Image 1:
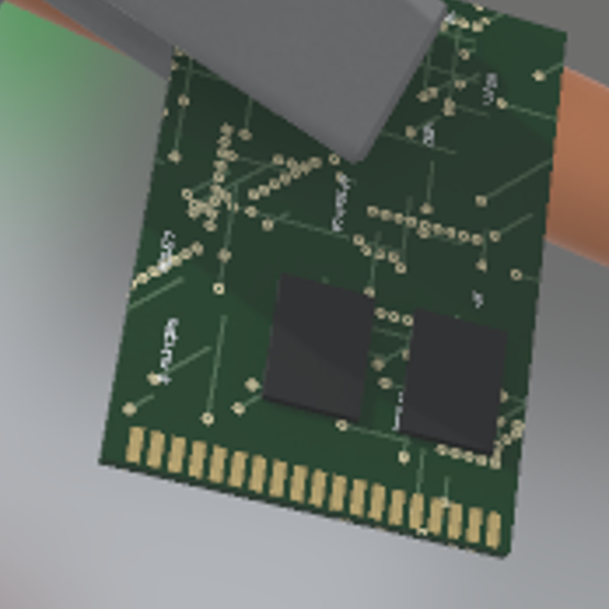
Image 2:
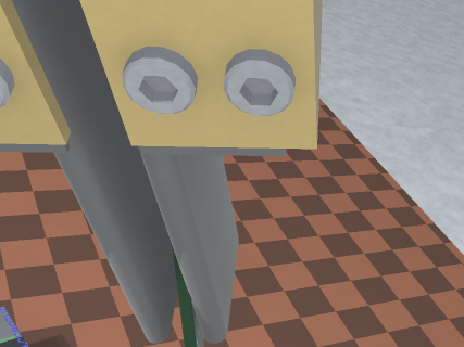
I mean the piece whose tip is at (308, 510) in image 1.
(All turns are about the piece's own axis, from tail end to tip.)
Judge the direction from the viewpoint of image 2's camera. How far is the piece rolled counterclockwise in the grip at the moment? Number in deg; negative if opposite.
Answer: -2.6
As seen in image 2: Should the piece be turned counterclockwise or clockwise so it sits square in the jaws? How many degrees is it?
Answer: Counterclockwise, 2.6°
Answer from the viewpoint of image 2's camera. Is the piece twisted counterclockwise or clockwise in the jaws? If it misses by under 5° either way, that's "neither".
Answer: neither
